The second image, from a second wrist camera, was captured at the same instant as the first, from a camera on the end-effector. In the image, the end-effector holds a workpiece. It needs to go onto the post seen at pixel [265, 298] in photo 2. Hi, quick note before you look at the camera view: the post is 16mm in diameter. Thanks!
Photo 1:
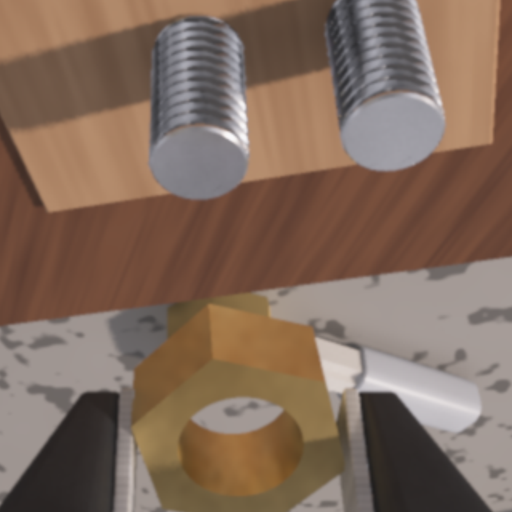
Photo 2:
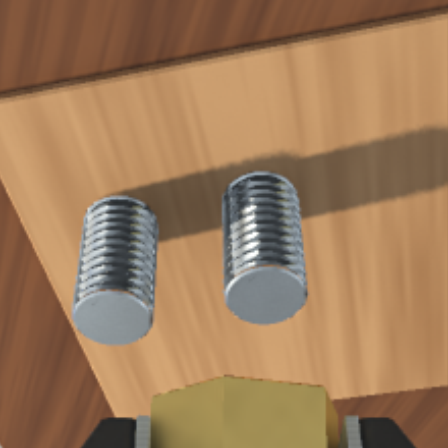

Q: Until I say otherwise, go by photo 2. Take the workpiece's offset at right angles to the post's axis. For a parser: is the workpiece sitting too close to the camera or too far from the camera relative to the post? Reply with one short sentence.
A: It is too close to the camera.

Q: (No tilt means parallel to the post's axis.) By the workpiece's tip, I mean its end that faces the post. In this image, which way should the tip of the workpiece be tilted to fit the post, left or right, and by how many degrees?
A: Left, 3 degrees

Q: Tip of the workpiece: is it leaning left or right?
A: Right.

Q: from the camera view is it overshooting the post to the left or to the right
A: to the left

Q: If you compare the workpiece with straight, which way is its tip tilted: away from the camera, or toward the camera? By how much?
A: Toward the camera, 21 degrees

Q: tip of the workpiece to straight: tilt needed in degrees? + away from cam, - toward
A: +21°
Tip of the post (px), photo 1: [199, 166]
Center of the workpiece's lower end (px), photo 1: [234, 388]
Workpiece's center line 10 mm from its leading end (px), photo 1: [238, 431]
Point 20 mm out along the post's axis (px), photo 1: [200, 264]
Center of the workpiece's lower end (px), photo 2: [247, 404]
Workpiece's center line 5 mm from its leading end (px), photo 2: [246, 436]
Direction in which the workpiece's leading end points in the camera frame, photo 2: [0.02, -0.95, 0.33]
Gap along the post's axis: 34 mm
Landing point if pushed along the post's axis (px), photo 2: [241, 253]
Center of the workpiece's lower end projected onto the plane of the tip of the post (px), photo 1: [228, 217]
